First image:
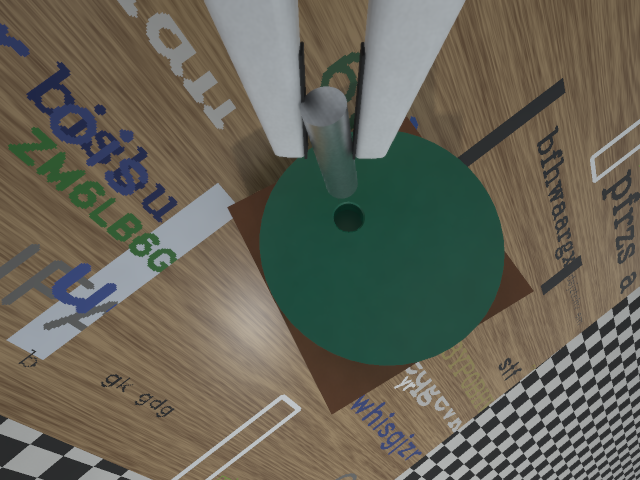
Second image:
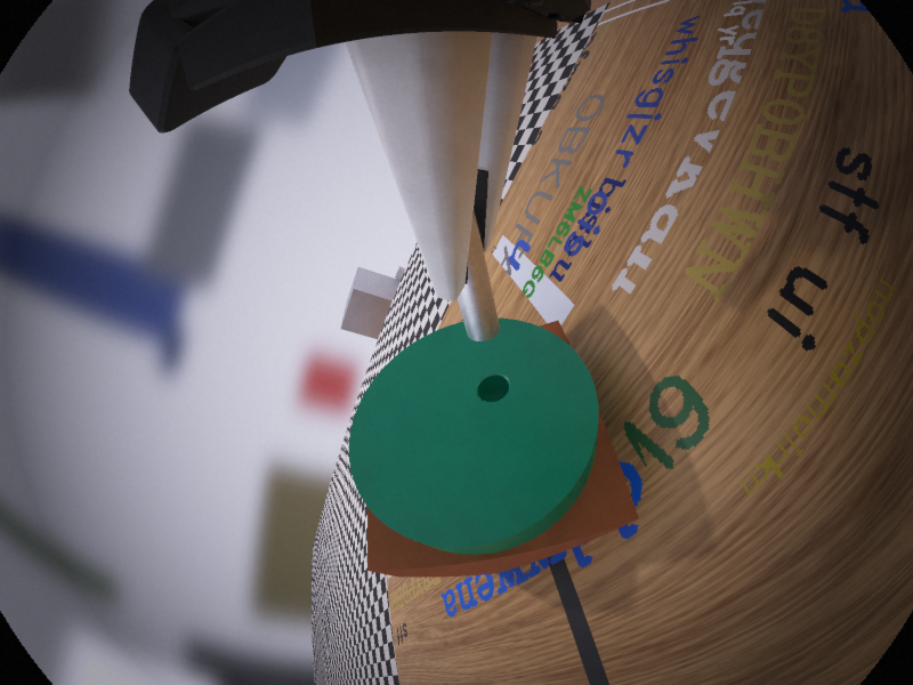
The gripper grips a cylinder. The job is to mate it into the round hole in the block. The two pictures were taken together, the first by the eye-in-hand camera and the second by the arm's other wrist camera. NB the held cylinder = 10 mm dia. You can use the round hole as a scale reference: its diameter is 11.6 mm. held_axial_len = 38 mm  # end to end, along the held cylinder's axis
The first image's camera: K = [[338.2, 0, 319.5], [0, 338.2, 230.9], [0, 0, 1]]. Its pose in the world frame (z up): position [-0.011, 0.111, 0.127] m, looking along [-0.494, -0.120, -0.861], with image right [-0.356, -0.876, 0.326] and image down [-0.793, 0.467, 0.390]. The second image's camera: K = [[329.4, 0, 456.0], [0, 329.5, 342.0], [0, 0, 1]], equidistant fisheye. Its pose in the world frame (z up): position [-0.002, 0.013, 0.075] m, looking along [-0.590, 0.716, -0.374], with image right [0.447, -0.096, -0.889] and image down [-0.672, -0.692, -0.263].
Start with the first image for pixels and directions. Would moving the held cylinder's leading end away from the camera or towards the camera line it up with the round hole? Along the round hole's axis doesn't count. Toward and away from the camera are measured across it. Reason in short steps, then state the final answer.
The first image: tip at (341, 184), round hole at (348, 217)
The second image: tip at (483, 330), round hole at (492, 387)
Let g be the gap along the axis, d the offset away from the first image's camera, and s the offset to the right in the first image
s ≈ -4.0 mm
In the first image it looks 9.8 mm out along the axis: 0.33 g + 0.94 d + 0.04 s = 9.8
In the second image it looks 16.7 mm out along the axis: 0.61 g - 0.58 d - 0.54 s = 16.7
Solving: g = 25.4 mm, d = 1.7 mm
Answer: Towards
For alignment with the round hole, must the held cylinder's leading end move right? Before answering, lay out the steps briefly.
Tip at (341, 184), round hole at (348, 217)
Gap along the axis ≈ 25.6 mm
Pushed straight in, it lands at (339, 211)
Its miss has a component of 10.4 px left
Scale that way ≈ 2.58 px/mm
Offset = 10.4 / 2.58 = 4.0 mm
Answer: Yes
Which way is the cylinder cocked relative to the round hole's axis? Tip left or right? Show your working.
Tip at (341, 184)
30 mm back along its center line: (328, 128)
If it were straight, that would be at (347, 130)
The difference has a component of 19.2 px left
At about 4.29 px/mm, that's 19.2 / 4.29 = 4.5 mm
Its tail end leans asin(4.5 / 30) = 9° that way, so its tip points right
Answer: Right
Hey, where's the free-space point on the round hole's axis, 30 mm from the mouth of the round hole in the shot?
(354, 185)
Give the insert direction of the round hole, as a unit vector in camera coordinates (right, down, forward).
[0.02, 0.28, 0.96]
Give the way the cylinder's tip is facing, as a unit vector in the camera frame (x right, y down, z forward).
[0.16, 0.30, 0.94]
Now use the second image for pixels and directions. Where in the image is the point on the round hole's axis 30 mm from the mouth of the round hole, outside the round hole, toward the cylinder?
(467, 329)
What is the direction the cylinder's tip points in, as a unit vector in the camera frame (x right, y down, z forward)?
[0.24, 0.76, 0.61]
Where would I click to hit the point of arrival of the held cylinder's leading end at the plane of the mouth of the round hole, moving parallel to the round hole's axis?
(502, 379)
